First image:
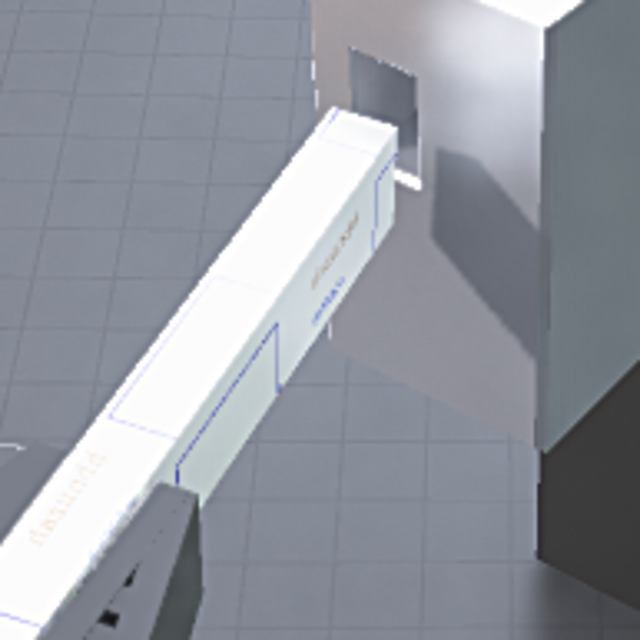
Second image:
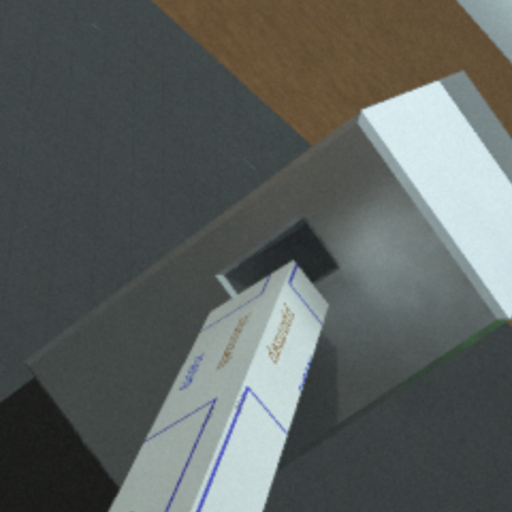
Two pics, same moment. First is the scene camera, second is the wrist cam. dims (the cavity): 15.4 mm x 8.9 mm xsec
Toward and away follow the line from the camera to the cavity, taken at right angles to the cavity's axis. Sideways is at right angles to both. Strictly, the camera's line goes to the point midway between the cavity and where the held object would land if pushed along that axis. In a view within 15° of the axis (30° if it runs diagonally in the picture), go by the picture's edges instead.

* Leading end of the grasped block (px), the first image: (364, 165)
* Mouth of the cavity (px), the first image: (384, 119)
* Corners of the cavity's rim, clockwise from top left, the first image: (353, 53), (412, 79), (415, 182), (357, 156)
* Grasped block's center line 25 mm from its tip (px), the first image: (274, 291)
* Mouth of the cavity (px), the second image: (279, 272)
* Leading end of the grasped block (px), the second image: (269, 308)
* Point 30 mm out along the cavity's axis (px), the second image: (197, 329)
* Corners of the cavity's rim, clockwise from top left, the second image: (221, 276), (301, 218), (338, 269), (257, 325)
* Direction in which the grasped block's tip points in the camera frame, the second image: [0.04, -0.41, 0.91]
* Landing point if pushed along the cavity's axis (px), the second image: (288, 293)
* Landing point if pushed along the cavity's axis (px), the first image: (406, 133)
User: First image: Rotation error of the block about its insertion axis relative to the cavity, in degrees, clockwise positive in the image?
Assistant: +3
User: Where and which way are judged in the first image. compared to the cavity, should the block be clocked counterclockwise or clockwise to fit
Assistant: counterclockwise
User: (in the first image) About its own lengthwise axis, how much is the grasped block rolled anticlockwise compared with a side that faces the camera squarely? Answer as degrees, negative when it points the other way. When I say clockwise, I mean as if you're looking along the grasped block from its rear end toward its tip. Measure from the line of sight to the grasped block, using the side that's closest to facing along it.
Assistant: 26
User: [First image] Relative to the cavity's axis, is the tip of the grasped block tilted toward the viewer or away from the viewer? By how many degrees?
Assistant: 9° away
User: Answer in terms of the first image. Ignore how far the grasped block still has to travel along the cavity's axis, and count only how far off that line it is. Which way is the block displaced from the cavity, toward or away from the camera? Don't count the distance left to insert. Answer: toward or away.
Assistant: toward
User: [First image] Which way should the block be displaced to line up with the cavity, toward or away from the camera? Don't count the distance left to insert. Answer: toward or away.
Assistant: away
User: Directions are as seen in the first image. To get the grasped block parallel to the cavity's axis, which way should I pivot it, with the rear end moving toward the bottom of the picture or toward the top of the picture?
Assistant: Up
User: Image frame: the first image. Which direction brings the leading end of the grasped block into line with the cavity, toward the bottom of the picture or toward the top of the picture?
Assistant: Up
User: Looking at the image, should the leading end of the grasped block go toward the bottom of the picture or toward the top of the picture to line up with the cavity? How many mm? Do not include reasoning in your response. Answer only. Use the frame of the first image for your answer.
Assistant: 2.9 mm up
